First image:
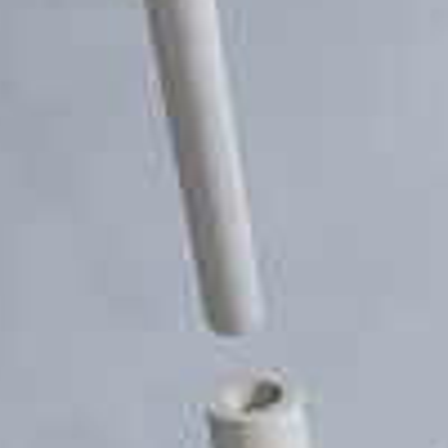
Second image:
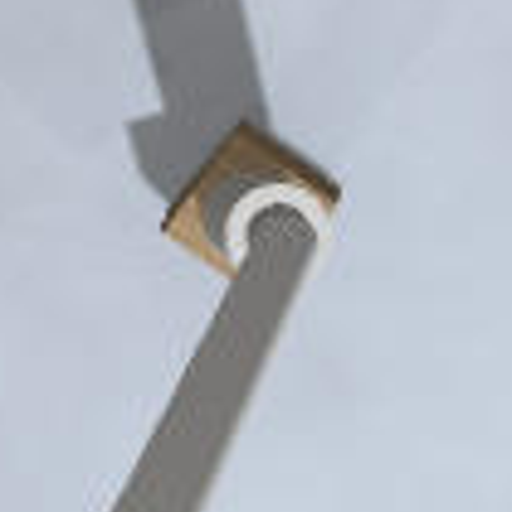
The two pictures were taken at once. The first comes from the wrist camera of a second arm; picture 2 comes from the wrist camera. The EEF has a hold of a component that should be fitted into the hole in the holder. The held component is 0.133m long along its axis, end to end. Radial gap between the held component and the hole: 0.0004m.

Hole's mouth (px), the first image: x=252, y=396
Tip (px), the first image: x=234, y=314
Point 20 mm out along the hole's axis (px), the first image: x=232, y=274
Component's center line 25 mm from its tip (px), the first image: x=213, y=193
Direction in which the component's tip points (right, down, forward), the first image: [0.13, 0.53, 0.83]
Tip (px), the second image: x=287, y=243
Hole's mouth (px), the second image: x=278, y=236
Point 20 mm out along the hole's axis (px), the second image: x=300, y=250
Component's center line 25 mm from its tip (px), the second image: x=252, y=317
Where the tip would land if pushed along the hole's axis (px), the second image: x=273, y=234
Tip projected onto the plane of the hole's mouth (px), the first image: x=248, y=398
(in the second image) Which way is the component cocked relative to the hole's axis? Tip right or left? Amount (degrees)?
16.2 degrees right
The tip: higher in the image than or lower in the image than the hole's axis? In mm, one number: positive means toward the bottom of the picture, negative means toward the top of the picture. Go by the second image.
-0.2
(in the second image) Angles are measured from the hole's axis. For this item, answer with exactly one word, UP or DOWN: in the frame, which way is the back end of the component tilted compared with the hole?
DOWN
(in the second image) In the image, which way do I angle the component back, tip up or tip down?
Tip down
